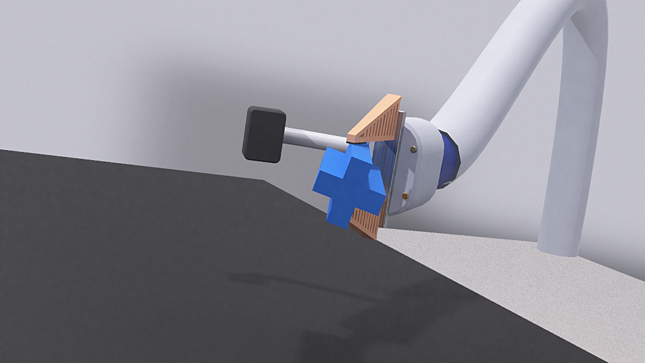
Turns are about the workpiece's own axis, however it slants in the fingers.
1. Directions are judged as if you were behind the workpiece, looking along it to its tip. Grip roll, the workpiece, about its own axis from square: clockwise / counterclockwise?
Counterclockwise

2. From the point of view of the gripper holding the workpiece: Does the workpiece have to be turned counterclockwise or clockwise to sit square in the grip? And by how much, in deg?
Clockwise, 12°
